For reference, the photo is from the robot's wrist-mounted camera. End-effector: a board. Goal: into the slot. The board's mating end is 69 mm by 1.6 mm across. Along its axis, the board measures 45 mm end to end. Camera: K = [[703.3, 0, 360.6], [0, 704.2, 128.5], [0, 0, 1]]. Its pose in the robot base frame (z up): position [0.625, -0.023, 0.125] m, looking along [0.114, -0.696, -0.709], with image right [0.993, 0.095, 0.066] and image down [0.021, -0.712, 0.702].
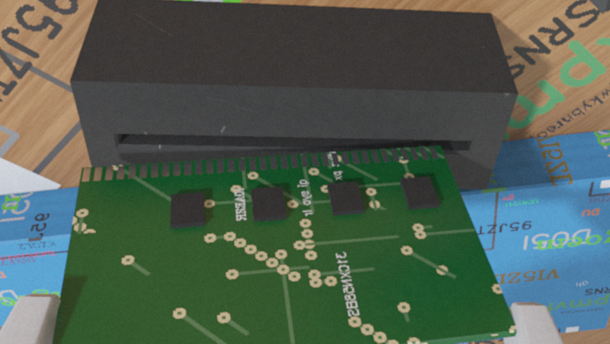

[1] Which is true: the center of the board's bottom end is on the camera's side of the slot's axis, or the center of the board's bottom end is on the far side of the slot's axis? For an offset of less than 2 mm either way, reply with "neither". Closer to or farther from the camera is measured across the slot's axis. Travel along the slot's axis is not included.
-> neither
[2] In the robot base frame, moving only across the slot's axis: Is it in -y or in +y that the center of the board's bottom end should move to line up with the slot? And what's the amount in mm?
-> 0 mm
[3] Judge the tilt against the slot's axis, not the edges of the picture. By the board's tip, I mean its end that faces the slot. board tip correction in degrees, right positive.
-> 7
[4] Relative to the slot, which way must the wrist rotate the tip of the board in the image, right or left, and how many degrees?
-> Right, 7 degrees
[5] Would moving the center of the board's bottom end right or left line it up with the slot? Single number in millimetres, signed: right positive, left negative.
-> 6
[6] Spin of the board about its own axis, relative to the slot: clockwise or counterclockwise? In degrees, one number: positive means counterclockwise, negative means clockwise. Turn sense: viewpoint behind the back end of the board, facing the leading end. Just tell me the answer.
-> 0
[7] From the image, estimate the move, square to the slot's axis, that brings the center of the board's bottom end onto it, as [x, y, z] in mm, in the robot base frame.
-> [5.8, -0.2, 0.0]
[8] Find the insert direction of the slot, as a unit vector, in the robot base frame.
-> [0.00, 0.00, -1.00]
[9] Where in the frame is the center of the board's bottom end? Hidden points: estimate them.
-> (269, 158)
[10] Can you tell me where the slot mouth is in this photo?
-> (299, 144)
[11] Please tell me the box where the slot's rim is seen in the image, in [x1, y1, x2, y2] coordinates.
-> [117, 135, 471, 152]
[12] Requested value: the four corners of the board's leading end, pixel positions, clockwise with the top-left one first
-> (89, 166), (433, 145), (432, 151), (91, 172)
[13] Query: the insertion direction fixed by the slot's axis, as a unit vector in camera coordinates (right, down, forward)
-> [-0.07, -0.70, 0.71]
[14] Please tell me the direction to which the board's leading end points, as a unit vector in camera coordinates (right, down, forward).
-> [-0.19, -0.63, 0.76]
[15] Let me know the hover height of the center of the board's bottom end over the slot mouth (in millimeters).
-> 4
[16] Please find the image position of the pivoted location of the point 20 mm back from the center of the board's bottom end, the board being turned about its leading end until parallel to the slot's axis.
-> (267, 242)
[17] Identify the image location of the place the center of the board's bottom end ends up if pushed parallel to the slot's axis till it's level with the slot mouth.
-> (270, 143)
